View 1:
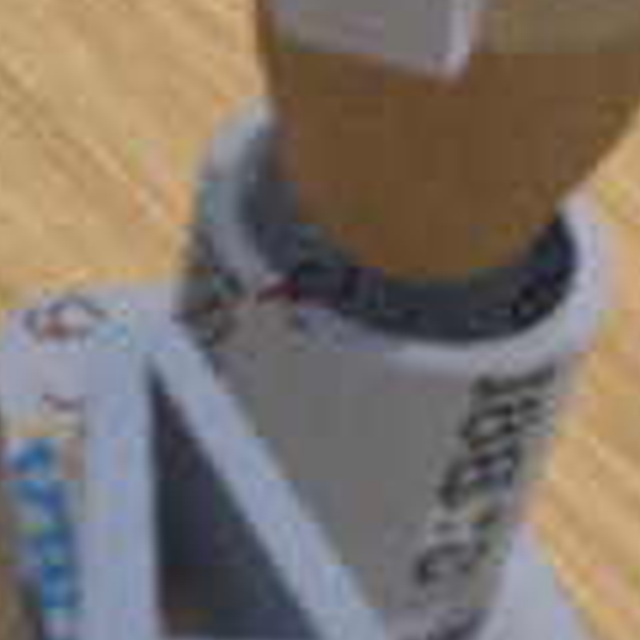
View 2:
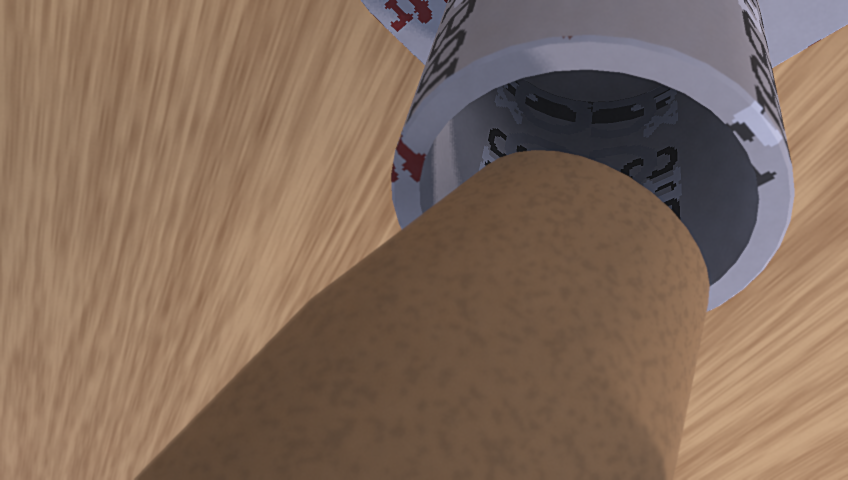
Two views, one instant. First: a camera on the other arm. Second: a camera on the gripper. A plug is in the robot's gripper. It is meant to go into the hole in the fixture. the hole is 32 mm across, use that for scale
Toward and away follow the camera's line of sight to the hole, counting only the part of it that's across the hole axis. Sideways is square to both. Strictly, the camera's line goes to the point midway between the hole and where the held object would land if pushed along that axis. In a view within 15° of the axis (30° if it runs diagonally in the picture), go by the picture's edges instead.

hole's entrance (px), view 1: (401, 211)
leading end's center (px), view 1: (415, 158)
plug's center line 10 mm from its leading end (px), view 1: (429, 99)
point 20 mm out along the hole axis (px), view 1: (450, 39)
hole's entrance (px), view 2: (581, 212)
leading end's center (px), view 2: (577, 258)
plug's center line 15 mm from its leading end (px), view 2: (499, 379)
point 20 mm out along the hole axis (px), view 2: (567, 379)
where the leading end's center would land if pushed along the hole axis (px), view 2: (581, 211)
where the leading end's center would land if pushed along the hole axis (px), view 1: (400, 211)

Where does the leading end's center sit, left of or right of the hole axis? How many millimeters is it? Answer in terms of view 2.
0 mm

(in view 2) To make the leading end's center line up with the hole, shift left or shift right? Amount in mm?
0 mm

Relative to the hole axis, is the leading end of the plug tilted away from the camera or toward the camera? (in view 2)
toward

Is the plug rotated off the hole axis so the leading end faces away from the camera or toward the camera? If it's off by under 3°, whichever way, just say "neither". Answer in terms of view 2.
neither

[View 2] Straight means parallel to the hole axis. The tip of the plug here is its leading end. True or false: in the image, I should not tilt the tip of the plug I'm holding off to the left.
False

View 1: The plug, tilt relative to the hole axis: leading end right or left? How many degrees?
1° right
